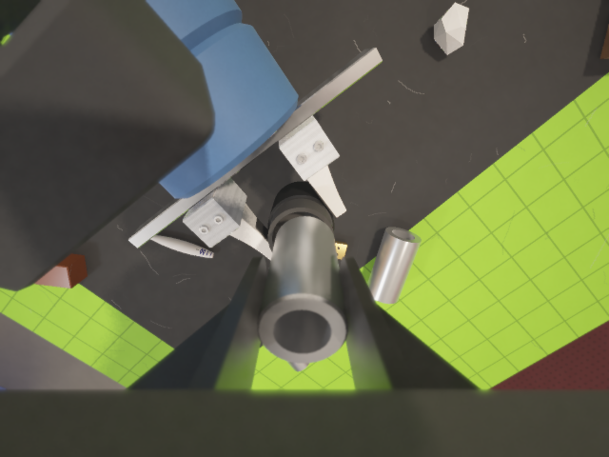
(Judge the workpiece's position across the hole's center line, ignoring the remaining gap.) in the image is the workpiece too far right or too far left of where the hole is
too far right
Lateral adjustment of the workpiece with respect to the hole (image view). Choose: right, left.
Left
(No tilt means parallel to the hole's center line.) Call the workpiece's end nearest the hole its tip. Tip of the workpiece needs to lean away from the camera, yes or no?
Yes
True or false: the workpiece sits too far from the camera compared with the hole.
False
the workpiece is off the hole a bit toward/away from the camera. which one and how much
toward, 3 mm
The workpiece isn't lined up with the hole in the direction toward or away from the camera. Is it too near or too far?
Too near
